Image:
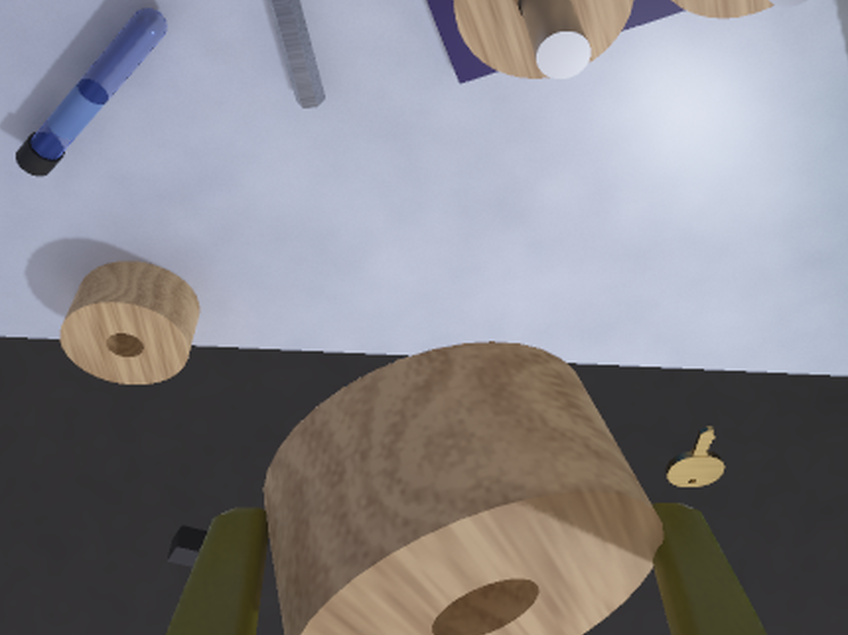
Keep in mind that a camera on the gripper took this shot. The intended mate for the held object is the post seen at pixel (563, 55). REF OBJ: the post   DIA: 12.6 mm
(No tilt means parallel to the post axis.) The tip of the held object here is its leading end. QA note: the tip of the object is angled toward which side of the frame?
Left

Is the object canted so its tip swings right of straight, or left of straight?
Left

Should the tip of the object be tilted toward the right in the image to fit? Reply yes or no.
yes

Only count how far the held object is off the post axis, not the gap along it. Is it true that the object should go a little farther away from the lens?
No

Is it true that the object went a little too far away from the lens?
Yes

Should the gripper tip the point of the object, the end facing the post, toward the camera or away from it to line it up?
Away from it

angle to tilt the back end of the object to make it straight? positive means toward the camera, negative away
+4°

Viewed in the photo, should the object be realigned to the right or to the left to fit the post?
Right

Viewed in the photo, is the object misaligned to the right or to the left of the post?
Left
